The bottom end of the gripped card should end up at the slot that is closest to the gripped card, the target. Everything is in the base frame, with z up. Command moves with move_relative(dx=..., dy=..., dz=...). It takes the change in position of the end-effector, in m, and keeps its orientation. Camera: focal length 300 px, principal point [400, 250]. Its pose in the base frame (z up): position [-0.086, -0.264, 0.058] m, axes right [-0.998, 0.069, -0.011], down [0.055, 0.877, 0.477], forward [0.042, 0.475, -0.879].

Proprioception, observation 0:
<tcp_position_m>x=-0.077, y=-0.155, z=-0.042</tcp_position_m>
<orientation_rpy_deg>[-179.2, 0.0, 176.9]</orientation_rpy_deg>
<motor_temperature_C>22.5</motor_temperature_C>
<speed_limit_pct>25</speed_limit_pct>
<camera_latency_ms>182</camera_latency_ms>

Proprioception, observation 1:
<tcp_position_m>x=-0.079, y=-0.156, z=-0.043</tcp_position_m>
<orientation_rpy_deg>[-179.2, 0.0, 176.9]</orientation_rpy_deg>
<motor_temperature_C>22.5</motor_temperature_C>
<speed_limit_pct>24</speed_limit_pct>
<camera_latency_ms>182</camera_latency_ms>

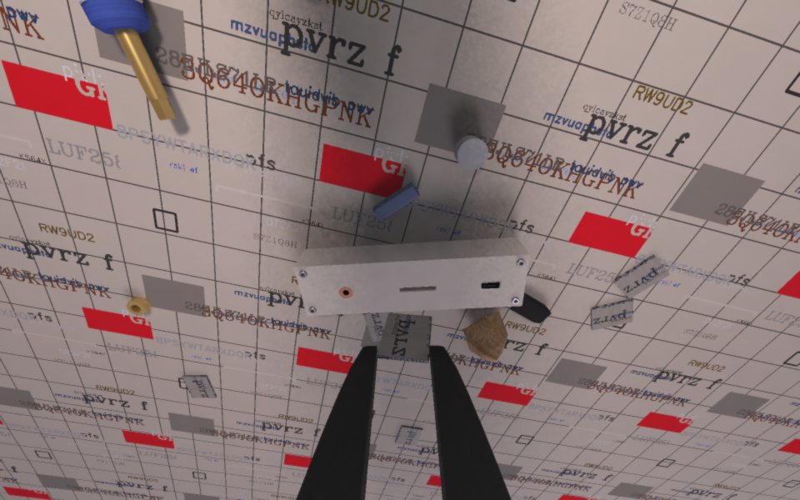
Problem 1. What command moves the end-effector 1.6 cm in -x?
move_relative(dx=-0.016, dy=0.000, dz=0.000)

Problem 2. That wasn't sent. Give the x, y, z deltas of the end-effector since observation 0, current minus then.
x=-0.002, y=-0.001, z=-0.001

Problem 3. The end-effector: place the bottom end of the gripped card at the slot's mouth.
move_relative(dx=-0.005, dy=0.013, dz=-0.042)
